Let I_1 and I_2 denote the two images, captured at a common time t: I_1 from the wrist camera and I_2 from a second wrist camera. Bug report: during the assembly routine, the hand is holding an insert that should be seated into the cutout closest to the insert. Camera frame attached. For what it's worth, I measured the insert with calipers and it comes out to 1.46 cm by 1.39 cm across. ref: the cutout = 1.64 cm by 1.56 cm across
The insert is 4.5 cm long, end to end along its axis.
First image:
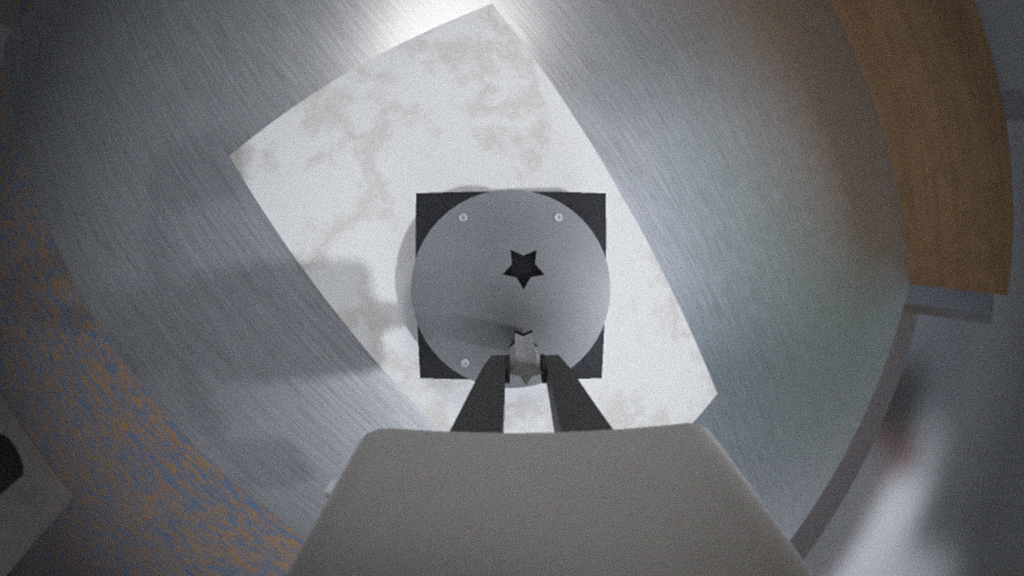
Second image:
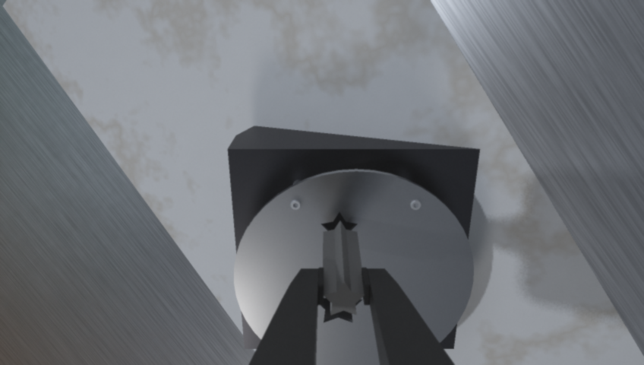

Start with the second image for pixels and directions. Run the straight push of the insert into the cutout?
Yes. It's lined up and straight, so slide it straight in.
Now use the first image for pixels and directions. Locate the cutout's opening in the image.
(523, 341)
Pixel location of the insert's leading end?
(523, 344)
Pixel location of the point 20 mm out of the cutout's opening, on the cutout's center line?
(524, 351)
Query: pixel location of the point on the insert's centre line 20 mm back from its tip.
(524, 353)
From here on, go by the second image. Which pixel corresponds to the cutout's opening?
(339, 229)
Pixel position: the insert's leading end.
(340, 236)
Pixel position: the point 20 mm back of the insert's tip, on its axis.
(341, 261)
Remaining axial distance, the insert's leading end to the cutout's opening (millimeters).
6.1 mm
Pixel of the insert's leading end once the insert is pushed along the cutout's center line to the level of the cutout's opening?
(339, 229)
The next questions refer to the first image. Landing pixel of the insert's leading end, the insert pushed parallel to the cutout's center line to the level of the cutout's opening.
(522, 341)
